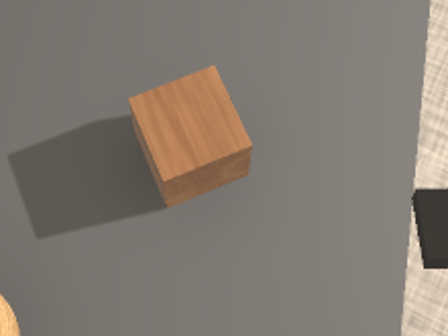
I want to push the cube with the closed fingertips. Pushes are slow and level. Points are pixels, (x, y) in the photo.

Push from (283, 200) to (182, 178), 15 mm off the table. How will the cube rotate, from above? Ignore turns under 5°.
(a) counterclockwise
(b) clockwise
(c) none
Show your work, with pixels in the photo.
In the photo, it goes mostly left.
The center of mass is at (190, 138).
The push's line passes below the center of mass.
Pushing left, below the center of mass, turns it clockwise.
Answer: b
